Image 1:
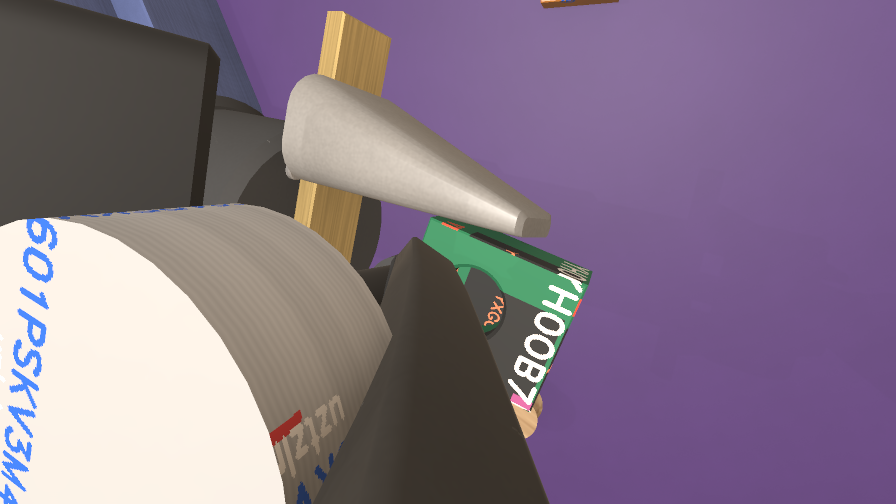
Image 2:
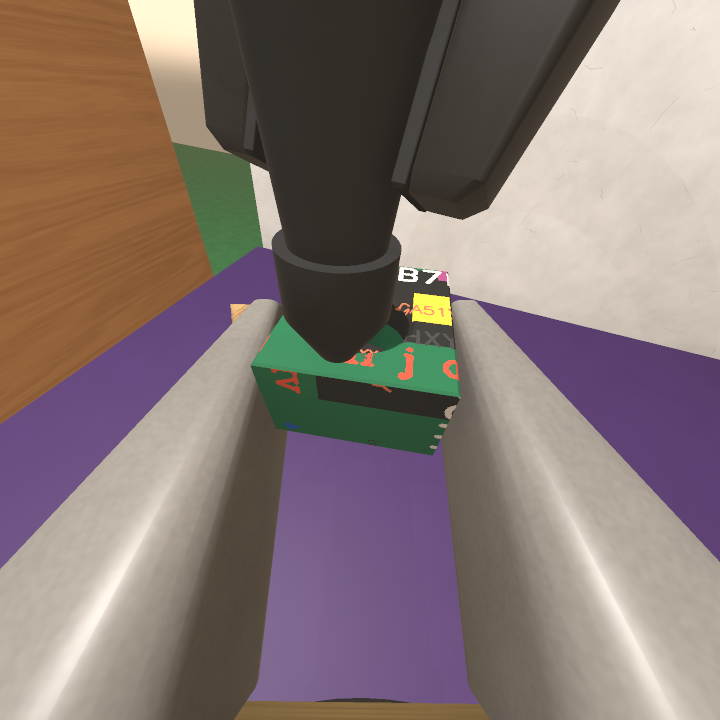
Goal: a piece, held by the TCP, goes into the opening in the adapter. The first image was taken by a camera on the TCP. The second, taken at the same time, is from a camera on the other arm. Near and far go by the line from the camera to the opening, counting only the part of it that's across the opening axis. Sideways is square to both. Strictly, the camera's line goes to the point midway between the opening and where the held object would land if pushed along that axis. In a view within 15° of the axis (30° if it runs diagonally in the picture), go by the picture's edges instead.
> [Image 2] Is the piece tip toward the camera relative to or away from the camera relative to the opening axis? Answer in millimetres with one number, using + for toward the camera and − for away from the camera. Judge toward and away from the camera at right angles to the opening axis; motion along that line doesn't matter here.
8

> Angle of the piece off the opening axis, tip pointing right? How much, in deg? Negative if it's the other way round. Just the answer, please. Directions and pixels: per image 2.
-2

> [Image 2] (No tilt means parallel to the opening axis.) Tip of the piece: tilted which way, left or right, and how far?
2° to the left
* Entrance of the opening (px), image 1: [465, 304]
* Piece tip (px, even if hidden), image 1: [432, 276]
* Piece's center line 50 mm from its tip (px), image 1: [249, 375]
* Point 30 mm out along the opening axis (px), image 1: [400, 354]
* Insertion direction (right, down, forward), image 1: [0.33, -0.12, 0.94]
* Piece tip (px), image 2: [337, 349]
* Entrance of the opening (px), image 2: [363, 318]
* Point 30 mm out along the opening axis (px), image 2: [379, 18]
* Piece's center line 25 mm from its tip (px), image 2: [338, 103]
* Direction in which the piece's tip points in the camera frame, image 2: [-0.07, 0.69, 0.72]
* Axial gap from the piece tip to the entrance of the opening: 0 mm
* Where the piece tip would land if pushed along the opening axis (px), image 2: [337, 350]
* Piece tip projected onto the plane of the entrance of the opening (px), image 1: [432, 276]
